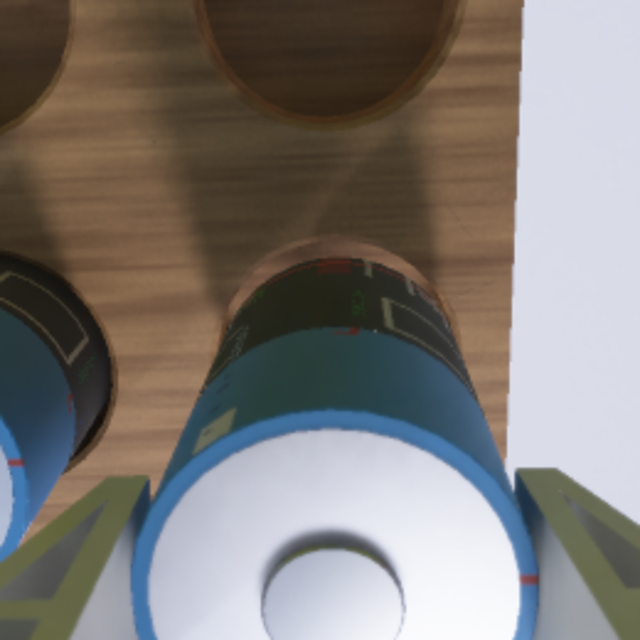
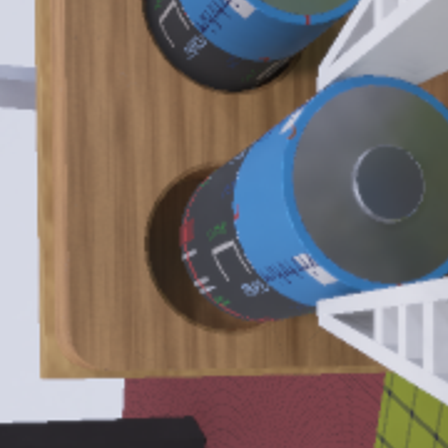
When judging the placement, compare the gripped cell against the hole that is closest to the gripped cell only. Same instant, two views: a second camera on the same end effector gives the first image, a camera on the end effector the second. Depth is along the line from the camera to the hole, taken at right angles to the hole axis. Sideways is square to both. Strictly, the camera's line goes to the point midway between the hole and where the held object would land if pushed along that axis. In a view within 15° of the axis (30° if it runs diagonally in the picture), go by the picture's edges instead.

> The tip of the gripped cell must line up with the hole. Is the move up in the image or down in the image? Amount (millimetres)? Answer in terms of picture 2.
0.7 mm up
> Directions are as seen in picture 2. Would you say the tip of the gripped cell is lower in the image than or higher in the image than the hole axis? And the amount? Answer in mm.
0.7 mm lower
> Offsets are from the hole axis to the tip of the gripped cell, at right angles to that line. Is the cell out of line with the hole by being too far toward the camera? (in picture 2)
No
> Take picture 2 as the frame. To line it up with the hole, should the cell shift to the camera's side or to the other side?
the camera's side
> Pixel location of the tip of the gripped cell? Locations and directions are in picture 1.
(338, 377)
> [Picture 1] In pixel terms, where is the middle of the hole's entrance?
(336, 361)
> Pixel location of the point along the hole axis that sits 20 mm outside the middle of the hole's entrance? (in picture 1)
(339, 404)
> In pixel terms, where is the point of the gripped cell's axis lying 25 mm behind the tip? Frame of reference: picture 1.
(337, 442)
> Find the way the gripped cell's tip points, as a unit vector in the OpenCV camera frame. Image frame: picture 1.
[0.03, -0.37, 0.93]
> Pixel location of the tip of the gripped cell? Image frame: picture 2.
(259, 241)
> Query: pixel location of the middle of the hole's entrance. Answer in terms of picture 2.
(231, 247)
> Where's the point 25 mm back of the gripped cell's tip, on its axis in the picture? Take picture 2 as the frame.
(301, 222)
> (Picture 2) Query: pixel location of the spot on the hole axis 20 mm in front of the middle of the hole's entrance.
(260, 237)
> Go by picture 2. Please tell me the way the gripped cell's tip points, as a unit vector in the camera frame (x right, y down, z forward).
[-0.39, 0.03, 0.92]
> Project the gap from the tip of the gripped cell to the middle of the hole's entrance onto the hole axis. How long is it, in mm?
13.6 mm
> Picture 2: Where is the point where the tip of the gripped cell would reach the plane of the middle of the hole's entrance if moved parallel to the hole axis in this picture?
(239, 248)
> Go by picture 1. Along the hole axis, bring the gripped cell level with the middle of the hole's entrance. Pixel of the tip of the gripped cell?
(336, 350)
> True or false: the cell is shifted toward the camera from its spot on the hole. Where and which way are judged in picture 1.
True
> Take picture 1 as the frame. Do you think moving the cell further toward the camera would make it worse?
Yes
